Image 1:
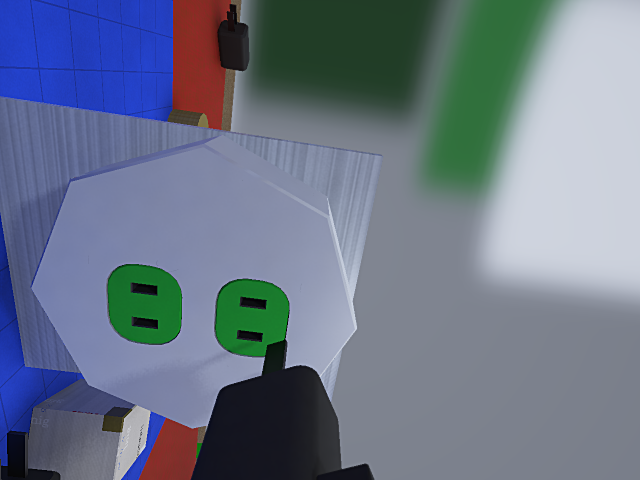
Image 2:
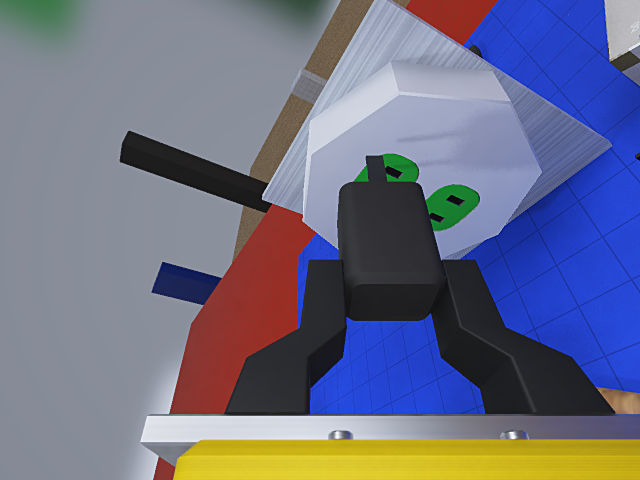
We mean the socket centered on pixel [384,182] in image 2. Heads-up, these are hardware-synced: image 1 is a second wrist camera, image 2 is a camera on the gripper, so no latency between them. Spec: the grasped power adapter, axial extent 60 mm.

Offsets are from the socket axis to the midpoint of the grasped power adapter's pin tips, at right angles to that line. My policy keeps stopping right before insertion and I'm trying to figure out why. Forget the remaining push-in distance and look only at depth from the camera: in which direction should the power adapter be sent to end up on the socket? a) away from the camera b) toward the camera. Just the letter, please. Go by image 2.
a

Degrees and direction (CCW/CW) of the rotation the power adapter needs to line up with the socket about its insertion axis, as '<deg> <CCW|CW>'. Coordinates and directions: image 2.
28 CW

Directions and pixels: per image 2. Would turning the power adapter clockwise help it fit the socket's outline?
Yes.

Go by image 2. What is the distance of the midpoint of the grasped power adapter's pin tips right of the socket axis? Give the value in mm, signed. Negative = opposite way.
-4

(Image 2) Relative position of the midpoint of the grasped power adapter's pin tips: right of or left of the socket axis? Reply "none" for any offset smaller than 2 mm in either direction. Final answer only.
Left

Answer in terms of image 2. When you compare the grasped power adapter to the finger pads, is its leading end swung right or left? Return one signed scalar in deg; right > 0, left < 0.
0
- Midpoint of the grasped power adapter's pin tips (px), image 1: (284, 358)
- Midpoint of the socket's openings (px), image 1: (251, 319)
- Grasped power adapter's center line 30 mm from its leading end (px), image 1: (275, 438)
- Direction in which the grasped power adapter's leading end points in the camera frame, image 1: [0.00, -0.37, 0.93]
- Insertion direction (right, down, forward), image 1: [0.00, -0.37, 0.93]
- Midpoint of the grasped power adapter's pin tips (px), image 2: (372, 169)
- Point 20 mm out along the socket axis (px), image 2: (389, 216)
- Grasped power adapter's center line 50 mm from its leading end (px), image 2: (387, 276)
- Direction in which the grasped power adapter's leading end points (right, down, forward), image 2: [0.00, -0.77, 0.64]
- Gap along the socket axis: 7 mm
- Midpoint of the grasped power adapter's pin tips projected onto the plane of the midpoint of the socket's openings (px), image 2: (370, 158)
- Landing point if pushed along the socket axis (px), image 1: (286, 345)
